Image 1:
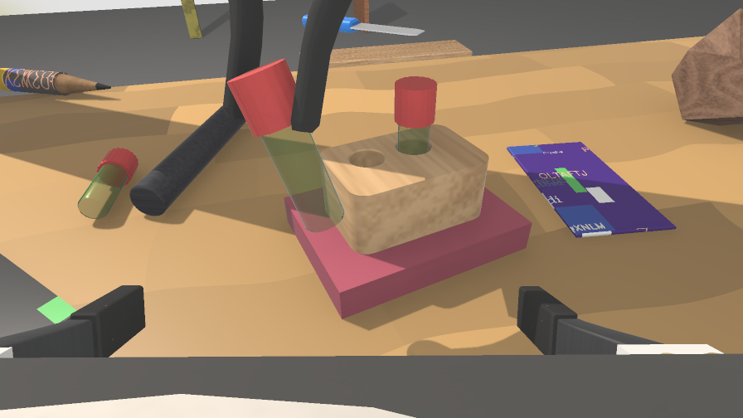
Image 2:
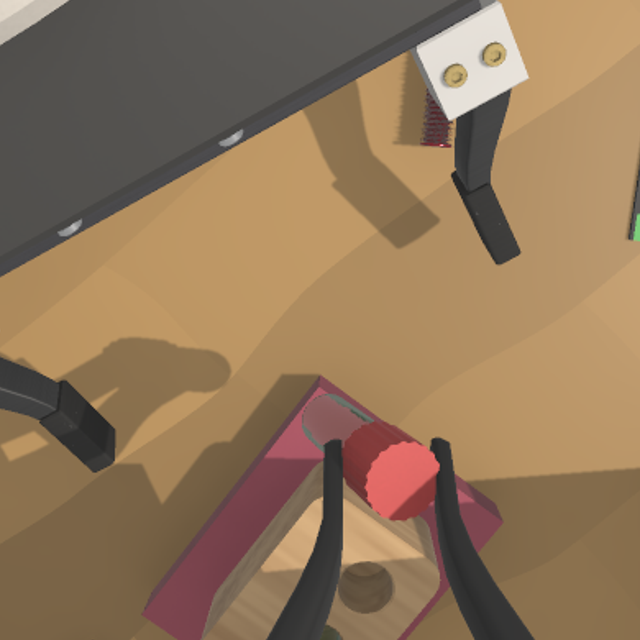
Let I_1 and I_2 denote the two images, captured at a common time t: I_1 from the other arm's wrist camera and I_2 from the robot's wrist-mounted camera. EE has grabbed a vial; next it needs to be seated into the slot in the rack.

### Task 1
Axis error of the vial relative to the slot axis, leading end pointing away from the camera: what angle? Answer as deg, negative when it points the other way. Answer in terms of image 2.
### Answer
1
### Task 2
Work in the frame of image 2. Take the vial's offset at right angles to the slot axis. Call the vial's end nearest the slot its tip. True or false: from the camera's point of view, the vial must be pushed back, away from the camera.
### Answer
True
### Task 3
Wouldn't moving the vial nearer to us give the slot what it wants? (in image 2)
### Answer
No
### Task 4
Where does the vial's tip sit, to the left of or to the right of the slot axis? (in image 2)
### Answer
left
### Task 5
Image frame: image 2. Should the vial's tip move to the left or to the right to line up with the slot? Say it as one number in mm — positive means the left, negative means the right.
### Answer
-9
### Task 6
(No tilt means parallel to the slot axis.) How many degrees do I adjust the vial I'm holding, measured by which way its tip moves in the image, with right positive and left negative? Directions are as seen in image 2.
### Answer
20°
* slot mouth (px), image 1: (367, 157)
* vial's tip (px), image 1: (326, 221)
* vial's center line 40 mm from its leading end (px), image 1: (257, 73)
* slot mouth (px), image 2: (365, 589)
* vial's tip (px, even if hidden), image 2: (325, 418)
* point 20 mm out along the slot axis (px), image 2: (367, 638)
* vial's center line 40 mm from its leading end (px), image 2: (401, 479)
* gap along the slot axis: 3 mm
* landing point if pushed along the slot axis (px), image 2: (325, 414)
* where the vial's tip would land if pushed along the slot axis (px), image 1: (326, 230)
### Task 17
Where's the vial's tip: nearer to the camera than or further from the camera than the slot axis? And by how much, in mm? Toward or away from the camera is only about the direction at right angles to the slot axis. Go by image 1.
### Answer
nearer, 39 mm
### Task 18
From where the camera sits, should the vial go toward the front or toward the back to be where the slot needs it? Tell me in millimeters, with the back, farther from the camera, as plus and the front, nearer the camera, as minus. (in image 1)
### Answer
+39 mm
